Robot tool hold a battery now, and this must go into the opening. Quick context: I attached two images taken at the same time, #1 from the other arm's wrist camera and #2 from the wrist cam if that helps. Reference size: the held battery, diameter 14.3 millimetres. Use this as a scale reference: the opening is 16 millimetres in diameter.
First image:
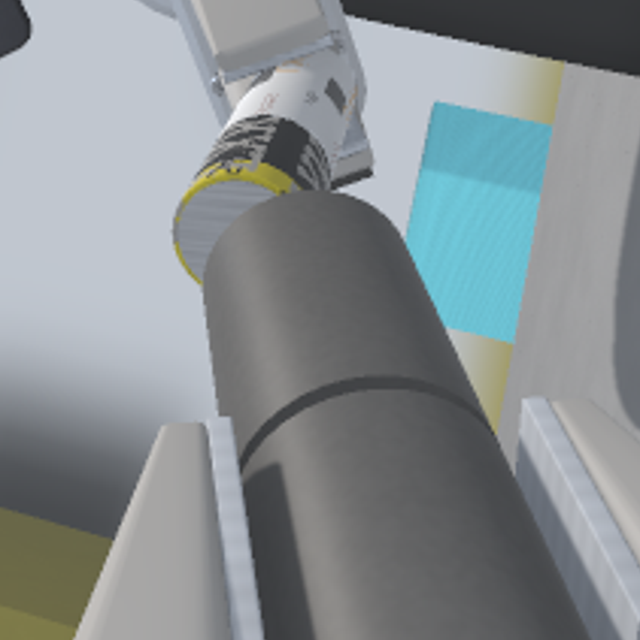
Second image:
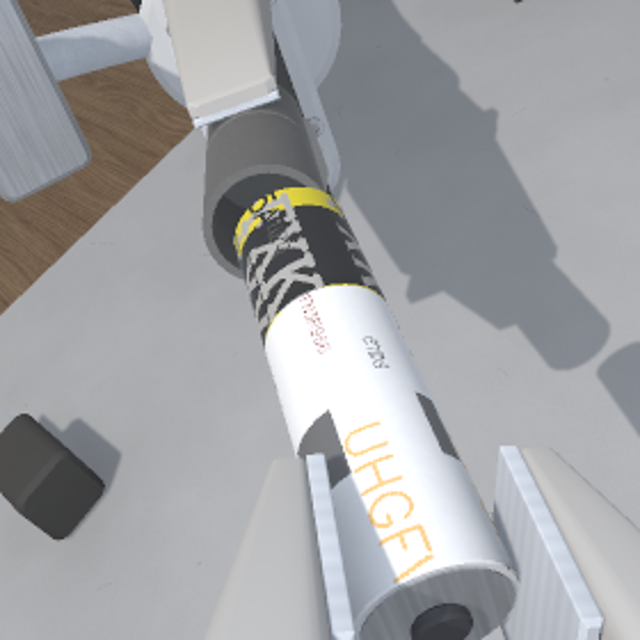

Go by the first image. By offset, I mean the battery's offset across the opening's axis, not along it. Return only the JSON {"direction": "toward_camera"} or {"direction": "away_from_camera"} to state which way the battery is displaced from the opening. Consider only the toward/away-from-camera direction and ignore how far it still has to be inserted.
{"direction": "away_from_camera"}
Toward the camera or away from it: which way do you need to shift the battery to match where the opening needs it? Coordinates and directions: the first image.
Toward
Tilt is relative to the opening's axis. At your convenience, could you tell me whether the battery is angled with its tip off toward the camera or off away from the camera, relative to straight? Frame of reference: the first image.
Toward
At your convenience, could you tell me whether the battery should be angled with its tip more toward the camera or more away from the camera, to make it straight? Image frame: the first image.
Away
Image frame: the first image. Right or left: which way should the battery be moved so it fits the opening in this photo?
right
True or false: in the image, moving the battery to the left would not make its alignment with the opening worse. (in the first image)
False
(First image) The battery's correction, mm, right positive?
5 mm
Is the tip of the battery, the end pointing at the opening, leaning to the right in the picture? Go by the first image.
No
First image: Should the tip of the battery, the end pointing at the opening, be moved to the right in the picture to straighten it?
Yes
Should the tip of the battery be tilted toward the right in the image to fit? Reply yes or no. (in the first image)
yes
